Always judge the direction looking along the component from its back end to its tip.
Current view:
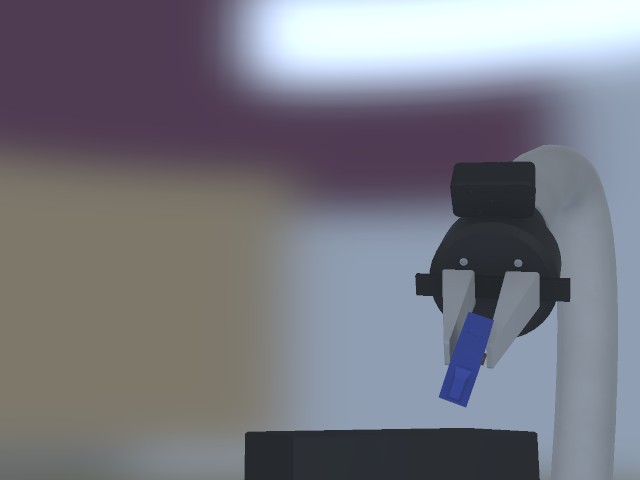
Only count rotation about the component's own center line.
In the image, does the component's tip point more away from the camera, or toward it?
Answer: Toward

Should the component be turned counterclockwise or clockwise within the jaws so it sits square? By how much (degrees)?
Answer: 18.1° clockwise
